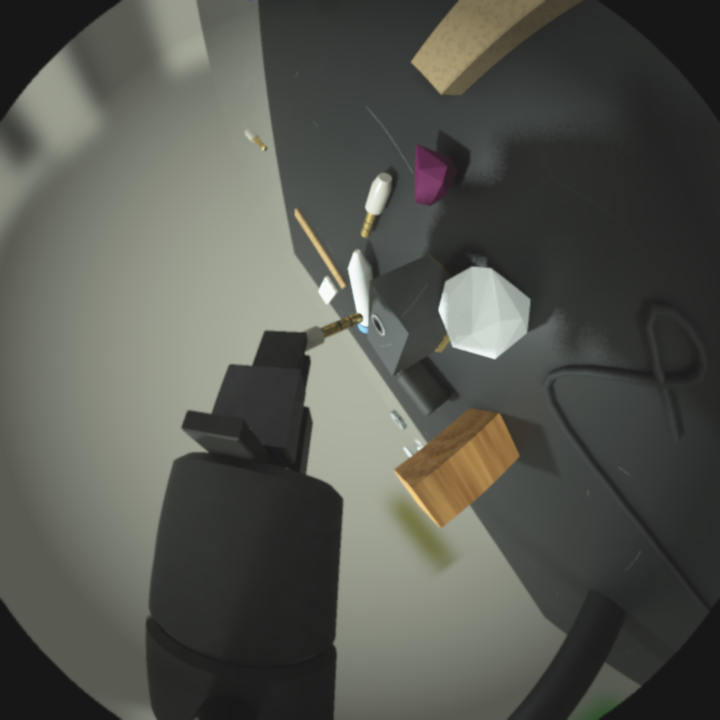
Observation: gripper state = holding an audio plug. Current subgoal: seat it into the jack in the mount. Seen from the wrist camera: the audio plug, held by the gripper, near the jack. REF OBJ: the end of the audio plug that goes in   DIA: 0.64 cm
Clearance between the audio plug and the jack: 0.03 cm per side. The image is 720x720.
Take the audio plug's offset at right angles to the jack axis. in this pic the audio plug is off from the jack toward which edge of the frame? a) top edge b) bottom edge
a
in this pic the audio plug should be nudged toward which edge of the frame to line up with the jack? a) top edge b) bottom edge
b
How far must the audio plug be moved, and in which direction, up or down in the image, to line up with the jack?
9 mm down
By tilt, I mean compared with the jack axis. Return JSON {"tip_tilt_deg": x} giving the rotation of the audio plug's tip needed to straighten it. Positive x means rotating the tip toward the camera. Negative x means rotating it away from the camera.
{"tip_tilt_deg": 22}
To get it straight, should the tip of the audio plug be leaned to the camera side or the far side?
Lean it 22° to the camera side.
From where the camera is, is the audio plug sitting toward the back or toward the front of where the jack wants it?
back
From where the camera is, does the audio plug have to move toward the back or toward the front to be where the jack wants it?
front
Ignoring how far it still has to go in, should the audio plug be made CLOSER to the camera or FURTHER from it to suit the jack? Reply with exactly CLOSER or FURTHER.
CLOSER
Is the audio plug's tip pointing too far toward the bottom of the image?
Yes
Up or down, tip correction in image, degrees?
Up 3°
